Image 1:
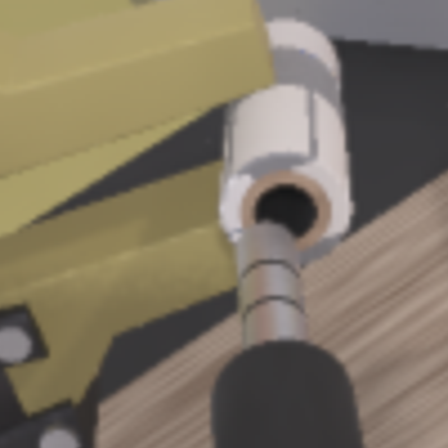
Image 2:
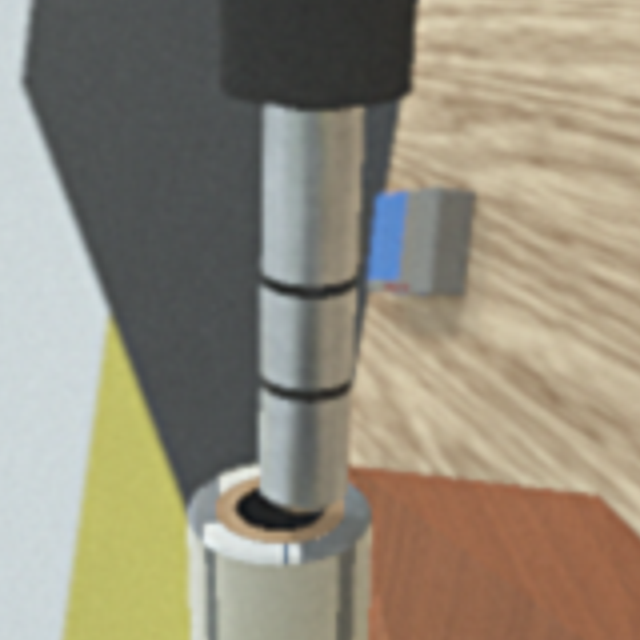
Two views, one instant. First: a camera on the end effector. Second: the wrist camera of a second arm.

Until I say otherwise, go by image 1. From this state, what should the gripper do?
Swing the gripped part's rear end 3° left, pivoting on its leading end. Shift the gripped part 2.1 mm right and 2.6 mm towards the camera. Then push it straight in.
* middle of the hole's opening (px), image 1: (285, 212)
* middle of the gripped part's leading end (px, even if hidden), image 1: (265, 245)
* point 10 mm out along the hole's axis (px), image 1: (286, 256)
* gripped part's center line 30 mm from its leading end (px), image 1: (282, 401)
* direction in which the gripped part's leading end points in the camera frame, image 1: [-0.05, -0.42, 0.91]
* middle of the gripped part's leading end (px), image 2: (303, 497)
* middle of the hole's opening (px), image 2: (279, 508)
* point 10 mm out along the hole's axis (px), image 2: (279, 389)
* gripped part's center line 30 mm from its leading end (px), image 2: (314, 85)
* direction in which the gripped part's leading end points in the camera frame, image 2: [-0.02, 0.92, 0.39]
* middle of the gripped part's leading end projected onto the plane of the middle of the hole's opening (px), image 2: (303, 529)
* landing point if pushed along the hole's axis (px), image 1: (265, 234)
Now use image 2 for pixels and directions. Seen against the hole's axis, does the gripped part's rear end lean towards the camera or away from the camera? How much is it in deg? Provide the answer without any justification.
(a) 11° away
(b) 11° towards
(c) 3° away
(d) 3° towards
c
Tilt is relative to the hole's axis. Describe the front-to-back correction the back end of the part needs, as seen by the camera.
Leaning toward the camera
